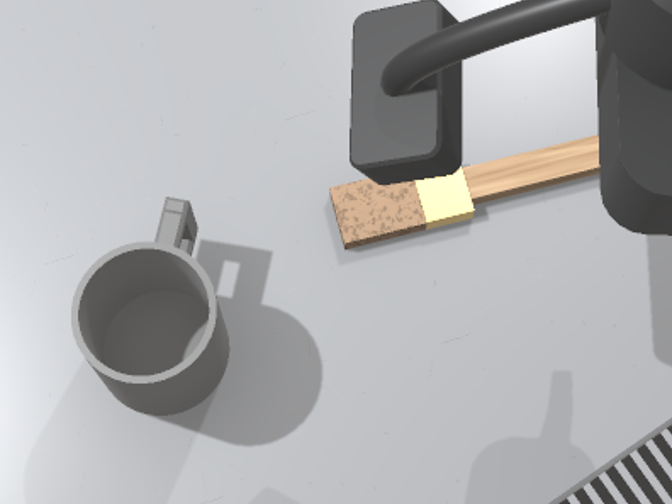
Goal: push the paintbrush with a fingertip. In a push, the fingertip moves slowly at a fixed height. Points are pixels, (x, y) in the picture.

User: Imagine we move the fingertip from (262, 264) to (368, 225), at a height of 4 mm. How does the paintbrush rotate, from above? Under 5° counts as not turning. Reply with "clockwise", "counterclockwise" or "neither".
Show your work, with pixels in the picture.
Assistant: In the picture, it goes mostly right.
The center of mass is at (459, 188).
The push's line passes through the center of mass.
Pushing right, through the center of mass, slides it with almost no turn.
Answer: neither
